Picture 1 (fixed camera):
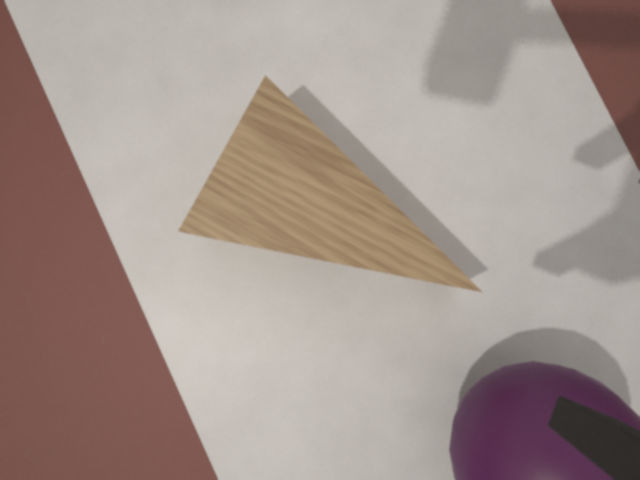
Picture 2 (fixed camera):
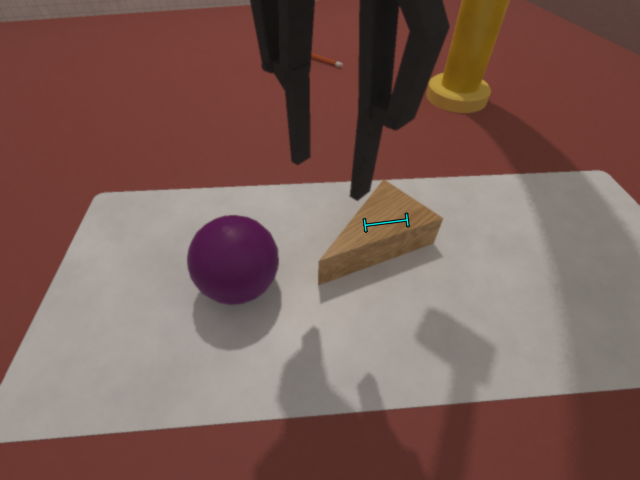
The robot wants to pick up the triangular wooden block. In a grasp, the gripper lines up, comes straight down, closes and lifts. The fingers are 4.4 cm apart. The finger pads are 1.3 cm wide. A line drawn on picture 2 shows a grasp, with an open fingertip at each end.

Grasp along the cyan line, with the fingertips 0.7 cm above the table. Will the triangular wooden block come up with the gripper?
No
